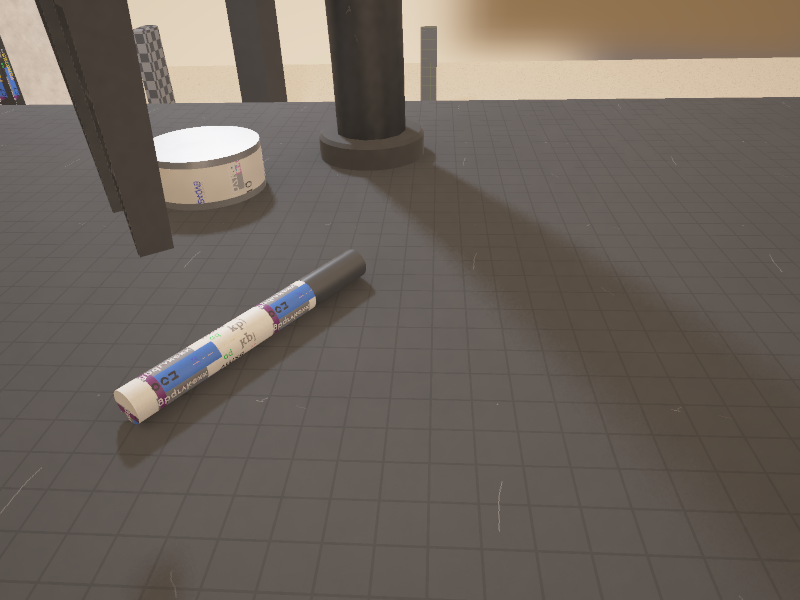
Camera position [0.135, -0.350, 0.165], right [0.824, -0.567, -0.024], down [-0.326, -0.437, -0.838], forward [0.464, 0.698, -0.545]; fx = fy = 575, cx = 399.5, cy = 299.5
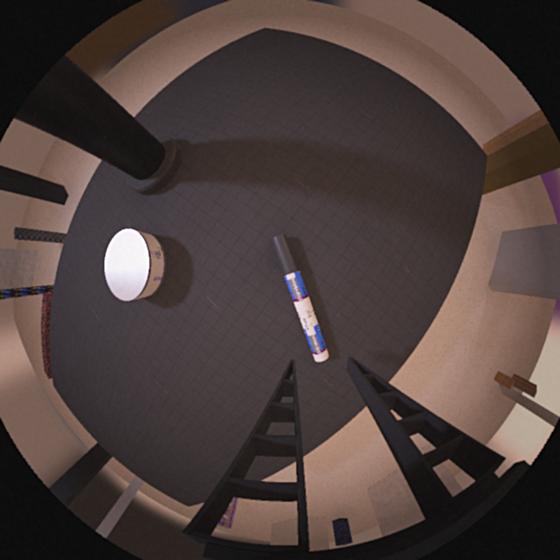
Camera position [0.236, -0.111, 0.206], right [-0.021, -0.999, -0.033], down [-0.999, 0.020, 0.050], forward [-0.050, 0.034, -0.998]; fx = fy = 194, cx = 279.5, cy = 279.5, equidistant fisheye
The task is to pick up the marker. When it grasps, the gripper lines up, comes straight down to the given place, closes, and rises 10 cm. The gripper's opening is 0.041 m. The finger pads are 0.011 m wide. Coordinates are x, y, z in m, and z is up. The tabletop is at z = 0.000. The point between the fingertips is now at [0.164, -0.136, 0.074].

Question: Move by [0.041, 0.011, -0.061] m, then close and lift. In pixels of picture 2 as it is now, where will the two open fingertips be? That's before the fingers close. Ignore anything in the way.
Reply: [280, 301] and [321, 300]

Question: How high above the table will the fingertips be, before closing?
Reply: 0.013 m

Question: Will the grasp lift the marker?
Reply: No

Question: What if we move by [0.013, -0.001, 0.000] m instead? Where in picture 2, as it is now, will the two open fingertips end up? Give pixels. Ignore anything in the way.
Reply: [295, 350] and [349, 348]

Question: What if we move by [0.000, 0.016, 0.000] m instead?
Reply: [273, 366] and [327, 365]

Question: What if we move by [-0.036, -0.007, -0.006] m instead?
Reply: [301, 397] and [348, 394]

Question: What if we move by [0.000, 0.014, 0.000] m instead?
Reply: [275, 366] and [329, 365]

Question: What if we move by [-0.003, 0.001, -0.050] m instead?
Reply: [291, 345] and [331, 344]

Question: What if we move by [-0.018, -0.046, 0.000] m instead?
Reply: [351, 380] and [394, 374]

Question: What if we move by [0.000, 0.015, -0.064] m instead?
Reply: [278, 337] and [316, 337]

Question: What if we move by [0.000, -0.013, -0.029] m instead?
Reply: [307, 350] and [351, 348]
